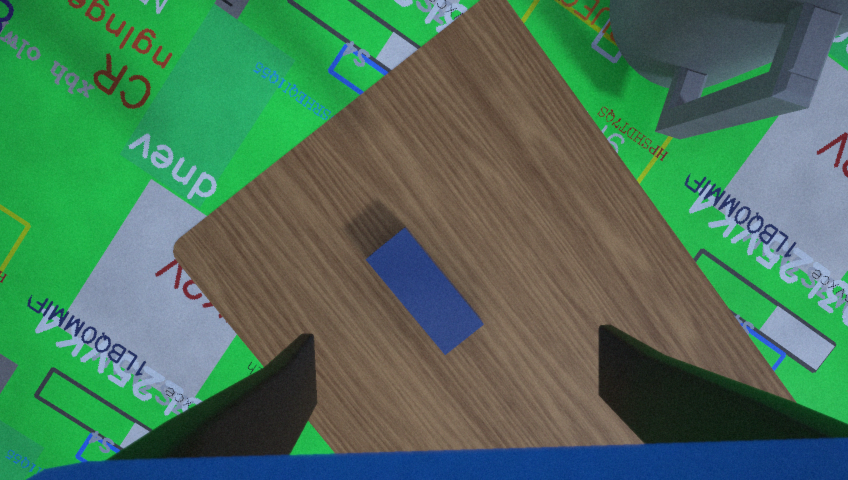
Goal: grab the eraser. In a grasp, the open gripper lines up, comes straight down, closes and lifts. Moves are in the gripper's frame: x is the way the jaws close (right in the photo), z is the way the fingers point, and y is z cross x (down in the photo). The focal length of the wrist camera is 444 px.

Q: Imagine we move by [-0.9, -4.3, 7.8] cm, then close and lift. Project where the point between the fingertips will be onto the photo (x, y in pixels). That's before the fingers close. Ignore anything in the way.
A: [423, 220]

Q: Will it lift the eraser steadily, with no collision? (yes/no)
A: no
